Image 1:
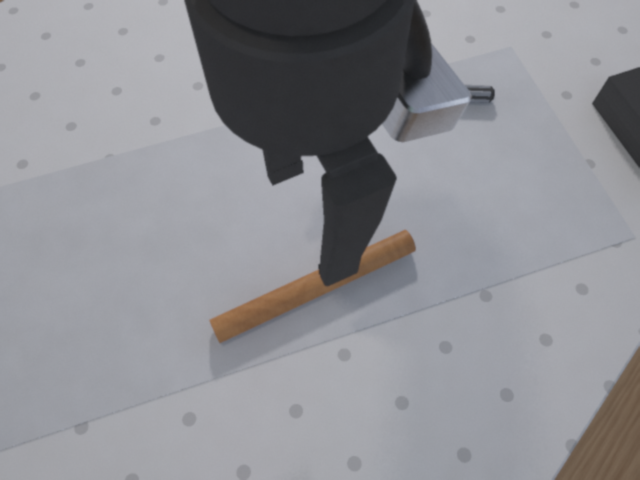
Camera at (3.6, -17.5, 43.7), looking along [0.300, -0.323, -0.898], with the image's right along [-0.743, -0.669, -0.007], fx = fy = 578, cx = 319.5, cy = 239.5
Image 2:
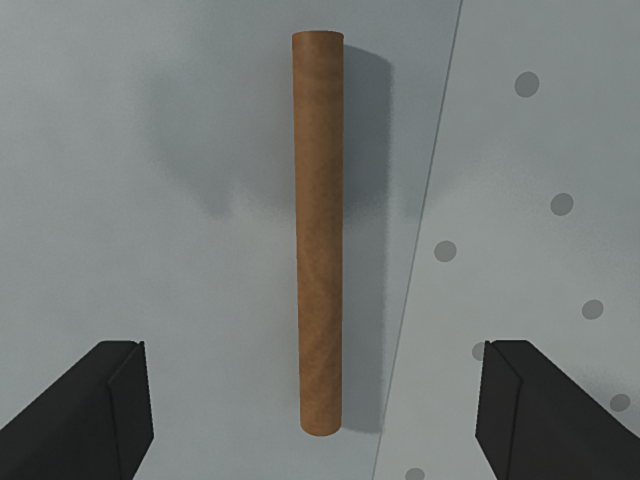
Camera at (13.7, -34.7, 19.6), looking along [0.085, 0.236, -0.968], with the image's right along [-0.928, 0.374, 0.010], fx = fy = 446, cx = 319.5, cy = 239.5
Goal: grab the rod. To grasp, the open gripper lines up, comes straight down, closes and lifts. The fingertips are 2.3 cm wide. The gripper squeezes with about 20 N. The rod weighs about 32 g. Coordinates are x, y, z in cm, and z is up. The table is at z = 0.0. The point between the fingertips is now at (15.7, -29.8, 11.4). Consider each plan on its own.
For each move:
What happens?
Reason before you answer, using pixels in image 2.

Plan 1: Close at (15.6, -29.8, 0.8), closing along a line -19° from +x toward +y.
Open fingertips: (239, 253) and (396, 244)
Their height above the table: 0.8 cm
Way in: clear.
The fingers overlap it by 1.2 cm from their tips.
Width at the pads: 2.0 cm
Once gripped, the pads press on it head-on.
Weight: about 32 g
Center of mass: (319, 250), 0.0 cm horizontally from the middle of where it's gripped
The pads can hold that.
Answer: It's held firmly, and lifts cleanly.

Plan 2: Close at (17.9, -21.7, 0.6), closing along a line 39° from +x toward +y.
Open fingertips: (302, 465) and (372, 358)
Their height above the table: 0.6 cm
Way in: clear.
The fingers overlap it by 1.4 cm from their tips.
They meet a corner or a slope.
That's too steep for friction to hold.
Answer: It slips out as the fingers close.

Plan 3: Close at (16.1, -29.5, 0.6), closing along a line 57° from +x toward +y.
Open fingertips: (296, 328) and (325, 182)
Their height above the table: 0.6 cm
Way in: a finger hits the rod at (319, 183).
Answer: A finger hits the rod on the way in.

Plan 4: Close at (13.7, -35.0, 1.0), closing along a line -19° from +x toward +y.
Open fingertips: (228, 122) and (399, 114)
Their height above the table: 1.0 cm
Way in: clear.
The fingers overlap it by 1.0 cm from their tips.
Width at the pads: 1.9 cm
Once gripped, the pads press on it about 5° from head-on.
Weight: about 32 g
Center of mass: (319, 250), 5.6 cm horizontally from the middle of where it's gripped
The pads can hold that.
Answer: It's held firmly, and lifts cleanly.

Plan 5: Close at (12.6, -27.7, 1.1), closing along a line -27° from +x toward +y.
Open fingertips: (320, 264) and (476, 276)
Their height above the table: 1.1 cm
Way in: a finger hits the rod at (319, 257).
Answer: A finger hits the rod on the way in.
